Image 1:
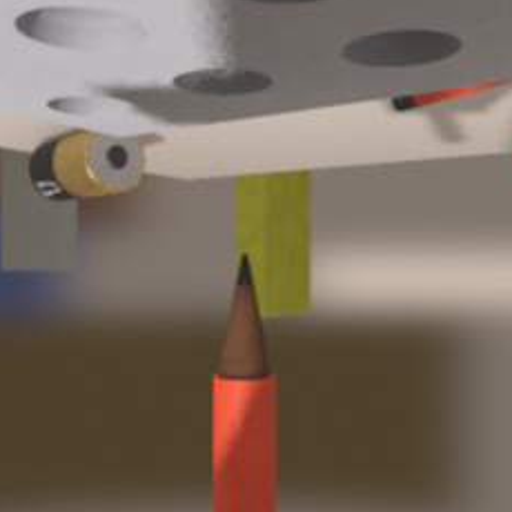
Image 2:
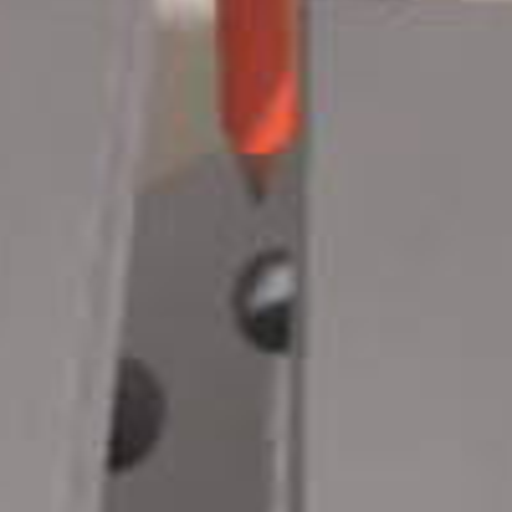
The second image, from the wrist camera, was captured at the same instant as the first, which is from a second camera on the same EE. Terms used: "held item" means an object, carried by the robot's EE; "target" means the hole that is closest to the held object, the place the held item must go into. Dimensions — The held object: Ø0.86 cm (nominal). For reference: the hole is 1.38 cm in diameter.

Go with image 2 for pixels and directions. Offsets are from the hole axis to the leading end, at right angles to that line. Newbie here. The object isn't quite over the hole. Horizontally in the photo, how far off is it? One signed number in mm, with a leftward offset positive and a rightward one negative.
+3.0 mm
